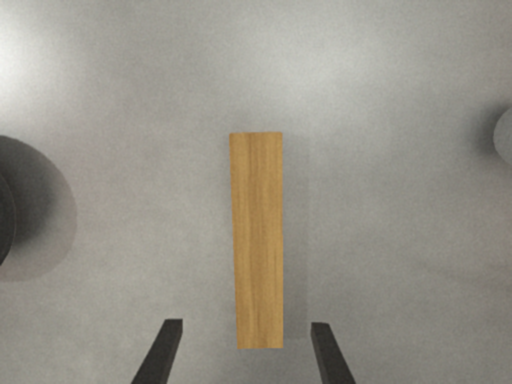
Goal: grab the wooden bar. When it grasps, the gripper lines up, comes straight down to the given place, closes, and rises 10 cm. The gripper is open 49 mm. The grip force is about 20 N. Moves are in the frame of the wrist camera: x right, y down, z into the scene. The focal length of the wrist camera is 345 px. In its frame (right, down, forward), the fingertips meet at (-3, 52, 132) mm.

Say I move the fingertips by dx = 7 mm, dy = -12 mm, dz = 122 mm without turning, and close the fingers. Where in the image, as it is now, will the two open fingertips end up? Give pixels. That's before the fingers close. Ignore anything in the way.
(227, 244) and (293, 246)

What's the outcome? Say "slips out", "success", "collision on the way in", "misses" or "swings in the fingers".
misses

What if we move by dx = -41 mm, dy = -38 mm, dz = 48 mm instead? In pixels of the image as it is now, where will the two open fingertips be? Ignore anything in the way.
(124, 215) and (218, 218)

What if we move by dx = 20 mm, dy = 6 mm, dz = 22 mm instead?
(237, 319) and (346, 322)
